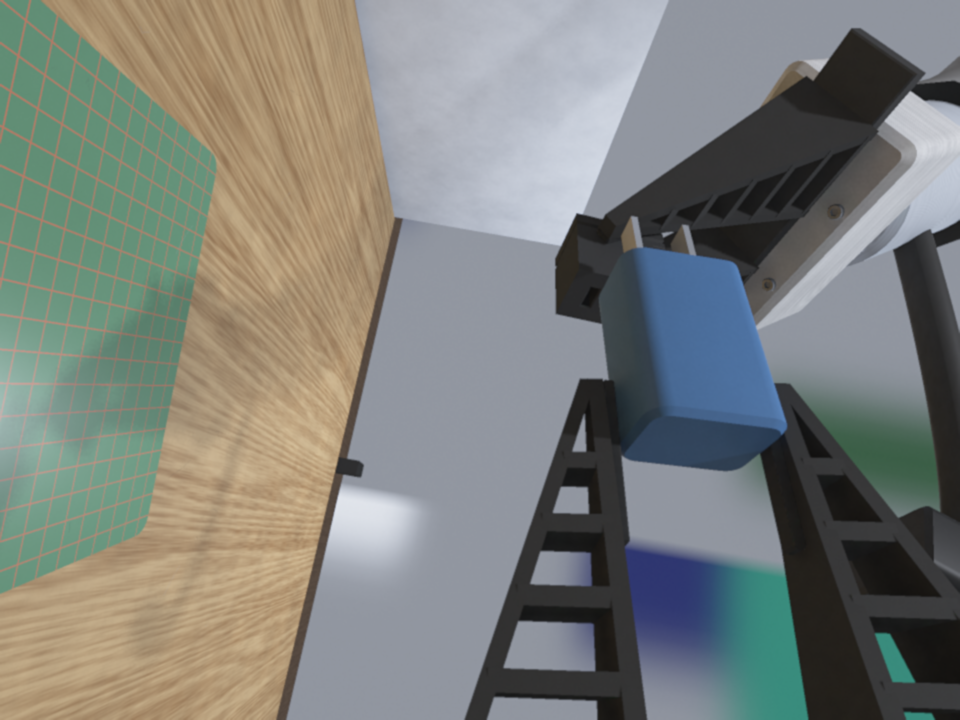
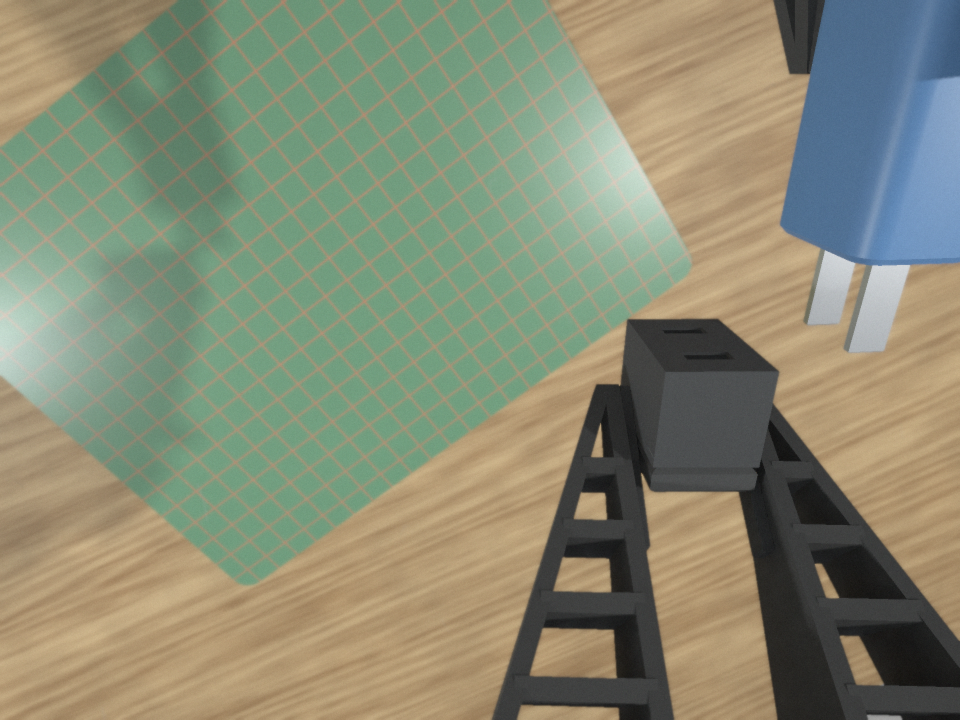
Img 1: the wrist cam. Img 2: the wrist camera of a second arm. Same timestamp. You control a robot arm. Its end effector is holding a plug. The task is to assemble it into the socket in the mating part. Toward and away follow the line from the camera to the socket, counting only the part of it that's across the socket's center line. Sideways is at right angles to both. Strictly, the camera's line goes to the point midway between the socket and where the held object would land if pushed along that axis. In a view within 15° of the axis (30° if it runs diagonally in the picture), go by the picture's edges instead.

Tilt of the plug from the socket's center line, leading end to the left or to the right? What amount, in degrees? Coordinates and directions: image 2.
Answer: 0°
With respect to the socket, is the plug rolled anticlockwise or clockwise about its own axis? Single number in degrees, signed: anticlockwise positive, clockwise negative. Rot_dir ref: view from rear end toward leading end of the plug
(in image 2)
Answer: 3
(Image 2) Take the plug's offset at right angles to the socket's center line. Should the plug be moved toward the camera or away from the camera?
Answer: toward the camera
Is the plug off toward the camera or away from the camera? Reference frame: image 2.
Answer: away from the camera
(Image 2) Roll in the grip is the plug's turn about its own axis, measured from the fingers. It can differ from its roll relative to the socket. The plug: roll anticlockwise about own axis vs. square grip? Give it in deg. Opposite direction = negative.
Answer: -10
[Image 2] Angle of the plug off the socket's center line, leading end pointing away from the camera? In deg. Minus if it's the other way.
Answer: 3
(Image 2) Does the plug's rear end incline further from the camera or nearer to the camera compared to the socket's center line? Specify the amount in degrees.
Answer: Nearer, 3°
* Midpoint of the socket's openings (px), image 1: (612, 302)
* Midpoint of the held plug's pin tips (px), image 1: (654, 229)
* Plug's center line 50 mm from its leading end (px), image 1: (691, 407)
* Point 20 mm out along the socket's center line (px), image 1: (617, 360)
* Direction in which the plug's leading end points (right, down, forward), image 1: [0.03, -0.81, 0.59]
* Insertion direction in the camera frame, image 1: [0.07, -0.79, 0.60]
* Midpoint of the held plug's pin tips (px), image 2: (840, 337)
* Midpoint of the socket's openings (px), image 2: (694, 342)
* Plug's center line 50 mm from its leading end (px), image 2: (925, 23)
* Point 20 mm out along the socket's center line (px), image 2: (711, 231)
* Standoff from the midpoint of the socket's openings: 0.5 mm
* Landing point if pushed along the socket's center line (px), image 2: (839, 339)
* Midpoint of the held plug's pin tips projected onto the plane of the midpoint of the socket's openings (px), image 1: (653, 228)
